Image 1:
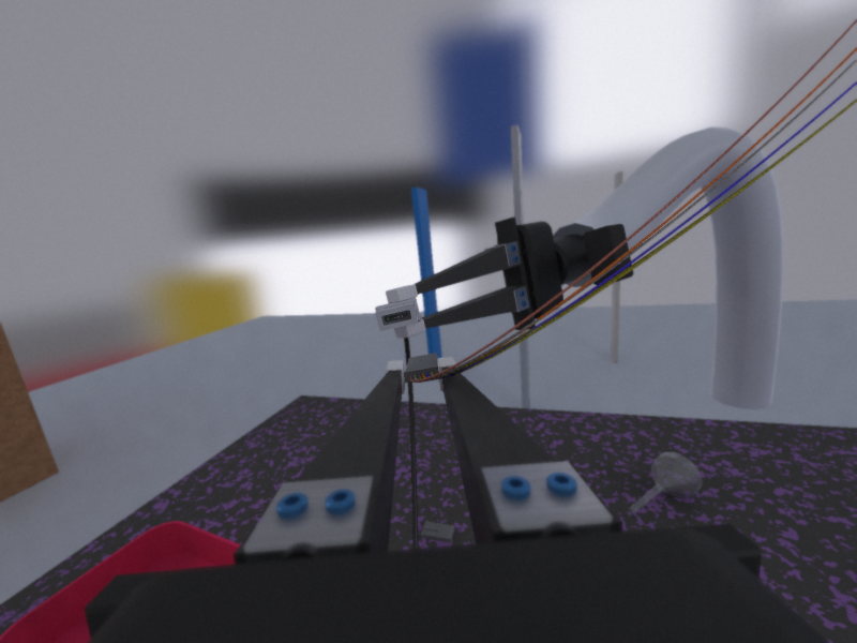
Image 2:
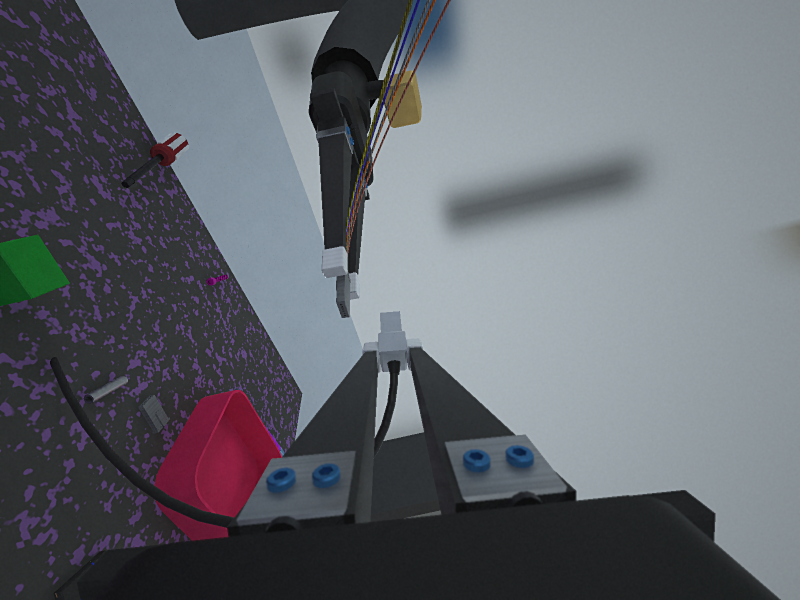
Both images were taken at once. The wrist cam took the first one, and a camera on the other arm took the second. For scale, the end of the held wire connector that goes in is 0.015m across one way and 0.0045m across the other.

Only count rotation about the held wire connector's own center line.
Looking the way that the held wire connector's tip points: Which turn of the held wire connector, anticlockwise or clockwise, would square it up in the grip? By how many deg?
8° clockwise

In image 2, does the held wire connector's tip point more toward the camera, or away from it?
Toward

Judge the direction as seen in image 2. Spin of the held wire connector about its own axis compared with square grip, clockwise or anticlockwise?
Clockwise
